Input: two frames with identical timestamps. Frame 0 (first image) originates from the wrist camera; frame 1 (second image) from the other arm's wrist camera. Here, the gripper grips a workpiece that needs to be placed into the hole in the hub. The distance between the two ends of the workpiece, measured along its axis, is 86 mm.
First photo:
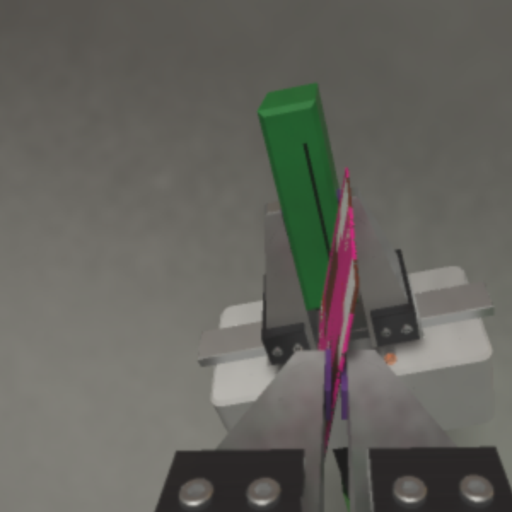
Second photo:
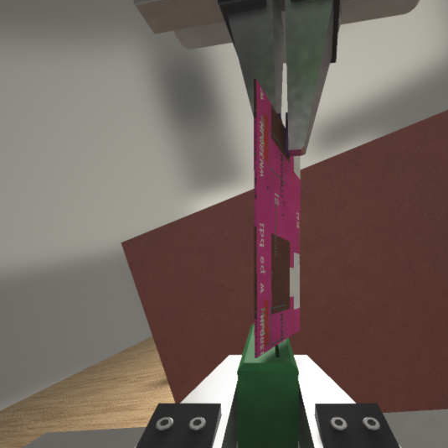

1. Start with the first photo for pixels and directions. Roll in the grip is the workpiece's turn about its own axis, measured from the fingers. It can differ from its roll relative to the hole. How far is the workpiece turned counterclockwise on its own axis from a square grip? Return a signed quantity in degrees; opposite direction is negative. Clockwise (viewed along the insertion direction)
-10
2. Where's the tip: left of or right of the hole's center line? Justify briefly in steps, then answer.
Tip at [333, 242], hole at [321, 220]
Gap along the axis ≈ 1.0 mm
Pushed straight in, it lands at [333, 241]
Its miss has a component of 11.8 px right
Scale that way ≈ 2.93 px/mm
Offset = 11.8 / 2.93 = 4.0 mm
Answer: right
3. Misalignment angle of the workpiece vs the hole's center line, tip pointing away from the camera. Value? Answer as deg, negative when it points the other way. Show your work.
Tip at [333, 242]
50 mm back along its center line: [333, 315]
If it were straight, that would be at [335, 321]
The difference has a component of 5.4 px closer to the camera
At about 3.33 px/mm, that's 5.4 / 3.33 = 1.6 mm
Its tail end leans asin(1.6 / 50) = 2° that way, so its tip points farther from the camera
Answer: 2
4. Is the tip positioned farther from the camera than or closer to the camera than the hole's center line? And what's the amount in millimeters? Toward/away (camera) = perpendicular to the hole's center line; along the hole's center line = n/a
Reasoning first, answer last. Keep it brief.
The first photo: tip at [333, 242], hole at [321, 220]
The second photo: tip at [282, 341], hole at [275, 338]
Let g be the gap along the axis, d the offset away from the first photo's camera, and s the offset to the right in the first photo
s ≈ 4.0 mm
In the first photo it looks 7.6 mm out along the axis: 0.37 g + 0.93 d - 0.03 s = 7.6
In the second photo it looks -1.0 mm out along the axis: 0.97 g - 0.23 d - 0.04 s = -1.0
Solving: g = 1.0 mm, d = 7.9 mm
Answer: farther, 7.9 mm
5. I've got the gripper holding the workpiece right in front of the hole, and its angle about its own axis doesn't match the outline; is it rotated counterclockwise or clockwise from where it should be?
It's rotated 21° clockwise from where it should be.
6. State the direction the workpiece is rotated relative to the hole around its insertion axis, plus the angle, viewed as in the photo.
clockwise, 21°
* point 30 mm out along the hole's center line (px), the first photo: [320, 258]
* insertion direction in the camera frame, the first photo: [-0.02, -0.35, 0.94]
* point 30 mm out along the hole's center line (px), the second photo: [275, 268]
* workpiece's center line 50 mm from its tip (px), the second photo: [282, 215]
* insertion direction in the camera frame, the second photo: [0.00, 1.00, 0.05]
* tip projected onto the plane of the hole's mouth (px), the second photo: [282, 343]
